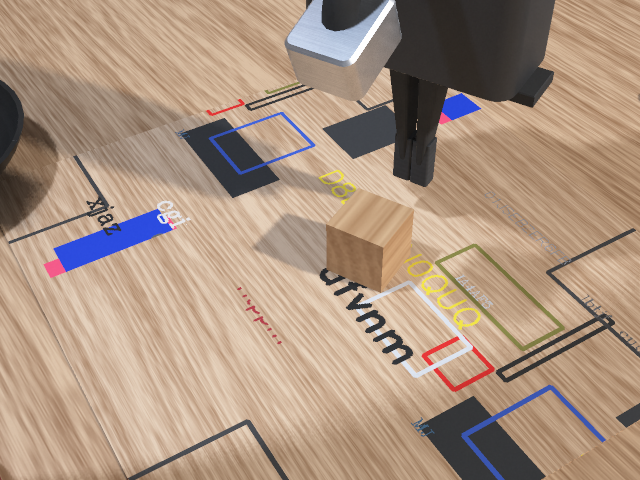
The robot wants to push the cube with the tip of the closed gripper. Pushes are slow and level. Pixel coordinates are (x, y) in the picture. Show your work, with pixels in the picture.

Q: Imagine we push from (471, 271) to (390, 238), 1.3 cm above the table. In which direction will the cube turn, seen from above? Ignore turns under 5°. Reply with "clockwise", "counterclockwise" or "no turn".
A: Center of mass: (369, 239)
Looking along the push, its line passes 0.8 cm right of the center of mass.
Pushing on the right turns it counterclockwise.
Answer: counterclockwise
